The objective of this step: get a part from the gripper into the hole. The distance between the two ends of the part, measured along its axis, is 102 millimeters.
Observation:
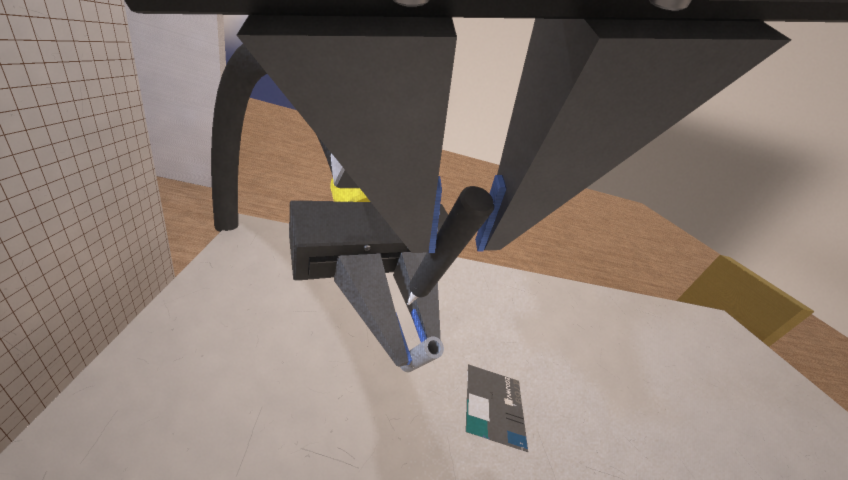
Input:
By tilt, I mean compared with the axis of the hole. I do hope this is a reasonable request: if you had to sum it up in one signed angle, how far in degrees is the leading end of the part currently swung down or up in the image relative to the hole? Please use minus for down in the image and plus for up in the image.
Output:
+3°
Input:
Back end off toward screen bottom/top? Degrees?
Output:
Toward screen bottom, 3°
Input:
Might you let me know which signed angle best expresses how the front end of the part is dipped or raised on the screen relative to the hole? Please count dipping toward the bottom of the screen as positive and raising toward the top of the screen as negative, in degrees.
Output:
-3°
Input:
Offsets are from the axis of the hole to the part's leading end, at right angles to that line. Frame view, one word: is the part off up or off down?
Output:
up
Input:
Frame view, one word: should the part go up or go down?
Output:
down
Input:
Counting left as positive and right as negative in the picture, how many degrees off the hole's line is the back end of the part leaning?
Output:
8°
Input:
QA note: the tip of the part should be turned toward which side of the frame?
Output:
Left
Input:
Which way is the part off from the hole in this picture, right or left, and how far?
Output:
Left, 16.6 mm
